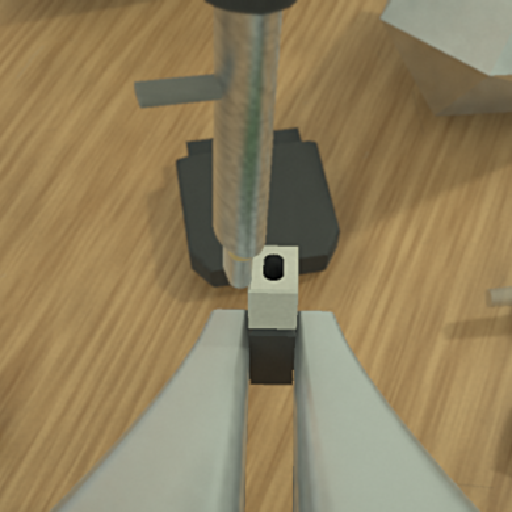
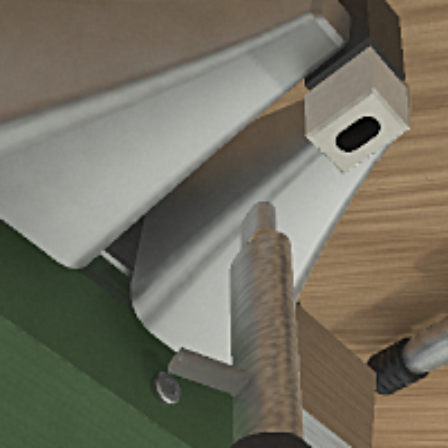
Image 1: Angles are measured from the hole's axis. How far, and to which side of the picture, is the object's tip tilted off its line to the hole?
3° to the left
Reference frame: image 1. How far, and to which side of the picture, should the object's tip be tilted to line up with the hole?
3° to the right
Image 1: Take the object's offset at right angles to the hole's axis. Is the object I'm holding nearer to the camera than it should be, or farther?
It's nearer than it should be.
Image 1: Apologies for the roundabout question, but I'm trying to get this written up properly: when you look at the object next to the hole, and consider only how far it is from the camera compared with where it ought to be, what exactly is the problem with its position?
It's too close to the camera
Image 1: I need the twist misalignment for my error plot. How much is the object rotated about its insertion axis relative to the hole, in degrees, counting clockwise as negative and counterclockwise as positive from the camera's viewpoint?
19°
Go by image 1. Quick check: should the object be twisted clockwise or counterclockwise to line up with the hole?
clockwise
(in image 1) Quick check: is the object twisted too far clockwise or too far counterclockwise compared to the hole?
counterclockwise
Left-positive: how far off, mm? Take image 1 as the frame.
4.8 mm
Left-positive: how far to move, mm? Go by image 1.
-4.8 mm
